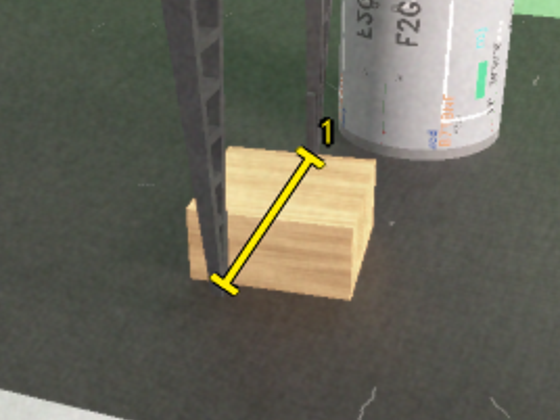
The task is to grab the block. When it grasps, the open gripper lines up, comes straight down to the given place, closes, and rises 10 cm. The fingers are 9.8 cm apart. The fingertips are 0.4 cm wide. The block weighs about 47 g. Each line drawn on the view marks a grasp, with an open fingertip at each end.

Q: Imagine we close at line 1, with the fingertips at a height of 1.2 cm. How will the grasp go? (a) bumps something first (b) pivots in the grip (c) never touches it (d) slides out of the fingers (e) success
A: e
